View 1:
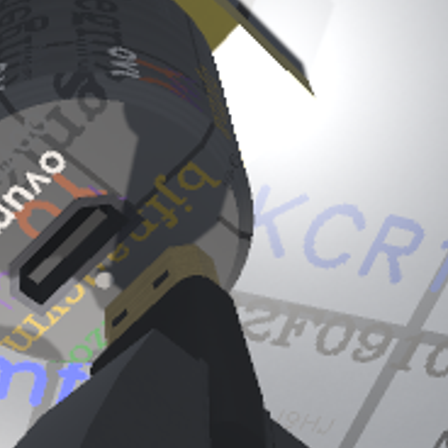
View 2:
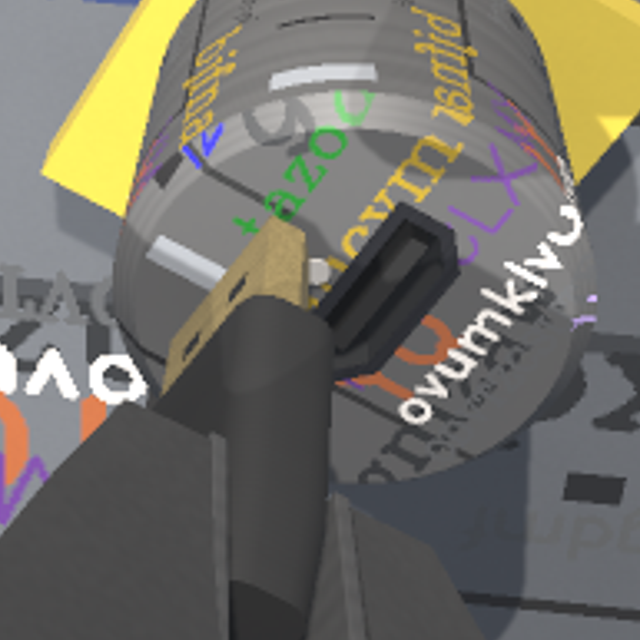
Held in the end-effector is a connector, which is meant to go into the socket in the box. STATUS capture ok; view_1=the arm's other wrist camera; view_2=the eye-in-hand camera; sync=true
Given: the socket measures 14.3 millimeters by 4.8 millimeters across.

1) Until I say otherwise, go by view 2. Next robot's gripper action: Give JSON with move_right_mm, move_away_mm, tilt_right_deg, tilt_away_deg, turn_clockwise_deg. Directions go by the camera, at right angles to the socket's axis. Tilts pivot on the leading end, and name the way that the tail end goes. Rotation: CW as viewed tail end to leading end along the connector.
{"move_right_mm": 9.4, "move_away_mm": 1.8, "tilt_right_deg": 1, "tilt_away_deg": -3, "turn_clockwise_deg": -1}

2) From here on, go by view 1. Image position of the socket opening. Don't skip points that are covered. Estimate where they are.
(67,251)

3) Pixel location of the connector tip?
(151,288)

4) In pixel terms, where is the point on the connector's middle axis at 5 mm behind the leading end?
(156,314)

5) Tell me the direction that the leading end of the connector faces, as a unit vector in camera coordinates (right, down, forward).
[-0.13, -0.64, 0.76]

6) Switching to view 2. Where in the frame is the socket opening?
(377,302)

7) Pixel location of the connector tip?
(247,291)

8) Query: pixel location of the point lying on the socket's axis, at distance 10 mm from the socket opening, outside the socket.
(379,394)

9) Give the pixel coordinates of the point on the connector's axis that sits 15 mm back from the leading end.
(227,448)

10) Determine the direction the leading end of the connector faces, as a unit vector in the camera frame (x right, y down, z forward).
[0.10, -0.50, 0.86]

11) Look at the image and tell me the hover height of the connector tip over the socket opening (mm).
1.9 mm

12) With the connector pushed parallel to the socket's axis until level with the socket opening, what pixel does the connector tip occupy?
(248,276)

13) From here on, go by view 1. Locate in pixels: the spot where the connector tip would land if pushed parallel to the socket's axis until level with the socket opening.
(149,278)

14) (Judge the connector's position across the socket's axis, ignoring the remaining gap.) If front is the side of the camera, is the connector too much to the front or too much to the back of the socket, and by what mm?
Too much to the back, 4.3 mm.

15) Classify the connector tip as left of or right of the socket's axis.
right

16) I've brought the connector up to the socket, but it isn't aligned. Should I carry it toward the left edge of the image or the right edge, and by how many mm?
The left edge, 8.5 mm
